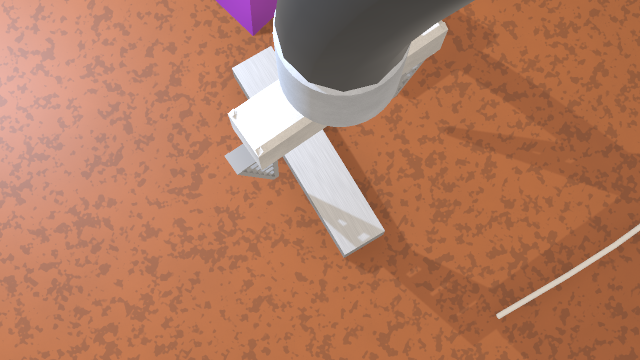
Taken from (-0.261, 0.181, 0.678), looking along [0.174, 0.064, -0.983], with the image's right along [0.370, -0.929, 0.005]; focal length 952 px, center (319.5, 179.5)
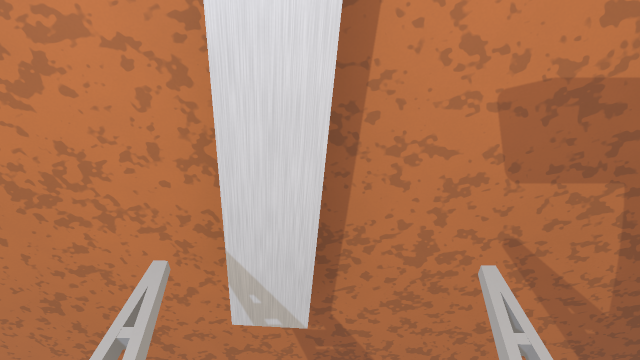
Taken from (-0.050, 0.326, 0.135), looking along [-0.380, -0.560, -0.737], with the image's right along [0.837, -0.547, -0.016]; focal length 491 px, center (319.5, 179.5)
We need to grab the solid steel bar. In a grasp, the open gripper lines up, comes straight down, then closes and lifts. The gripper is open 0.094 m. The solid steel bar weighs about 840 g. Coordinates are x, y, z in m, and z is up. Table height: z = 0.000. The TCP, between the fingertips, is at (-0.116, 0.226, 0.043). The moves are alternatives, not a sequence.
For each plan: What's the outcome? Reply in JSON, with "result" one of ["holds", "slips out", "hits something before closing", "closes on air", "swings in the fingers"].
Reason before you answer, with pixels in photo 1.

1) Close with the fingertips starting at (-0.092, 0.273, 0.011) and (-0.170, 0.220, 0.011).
Open fingertips: (284, 92) and (313, 217)
Their height above the table: 0.011 m
Way in: a finger hits the solid steel bar at (280, 89).
Answer: {"result": "hits something before closing"}

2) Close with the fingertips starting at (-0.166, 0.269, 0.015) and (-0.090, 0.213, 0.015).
Open fingertips: (251, 185) and (362, 117)
Their height above the table: 0.015 m
Way in: clear.
The fingers overlap it by 0.006 m from their tips.
Width at the pads: 0.032 m
Once gripped, the pads press on it head-on.
Weight: about 840 g
Center of mass: (307, 151), 0.001 m horizontally from the middle of where it's gripped
The pads can hold that.
Answer: {"result": "holds"}

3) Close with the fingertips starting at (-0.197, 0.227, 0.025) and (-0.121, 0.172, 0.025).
Open fingertips: (288, 246) and (402, 174)
Their height above the table: 0.025 m
Way in: clear.
Between the pads: nothing. They close 0.004 m short of it.
Answer: {"result": "closes on air"}
